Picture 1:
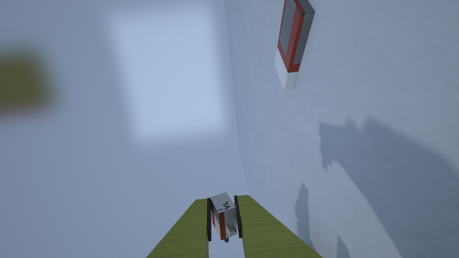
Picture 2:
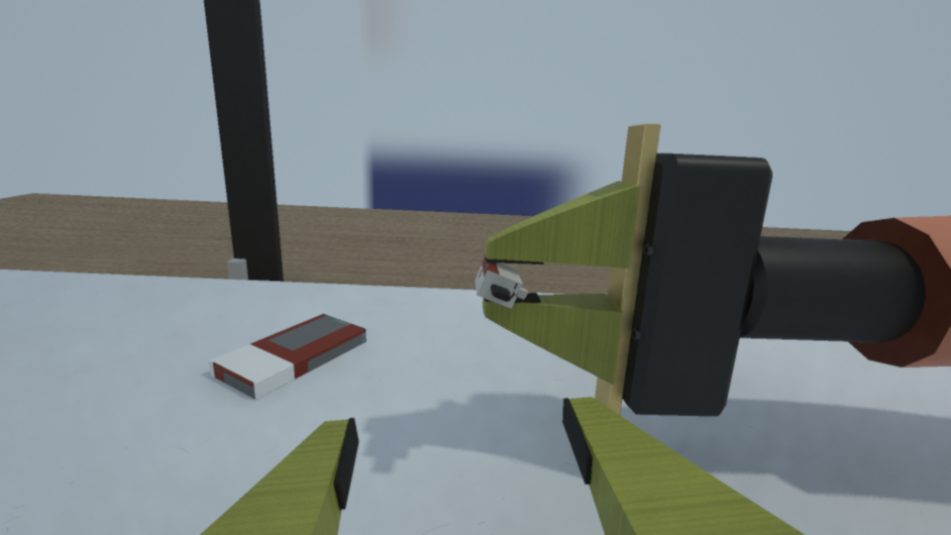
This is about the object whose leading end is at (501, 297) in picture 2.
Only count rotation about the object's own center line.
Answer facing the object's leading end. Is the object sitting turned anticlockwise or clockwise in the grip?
Clockwise
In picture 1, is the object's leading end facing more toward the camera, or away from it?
Away
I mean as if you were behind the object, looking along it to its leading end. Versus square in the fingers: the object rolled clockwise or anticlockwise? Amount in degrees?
19.4° anticlockwise
